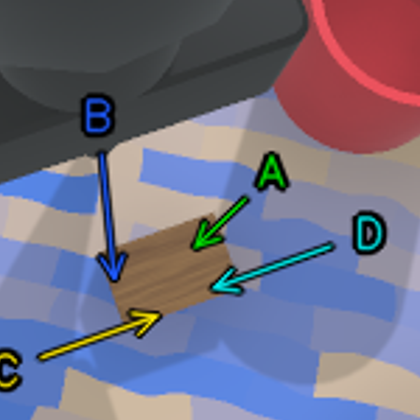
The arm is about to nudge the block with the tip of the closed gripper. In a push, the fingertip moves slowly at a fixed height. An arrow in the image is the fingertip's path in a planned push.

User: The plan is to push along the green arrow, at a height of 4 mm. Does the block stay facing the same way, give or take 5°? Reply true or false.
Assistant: true
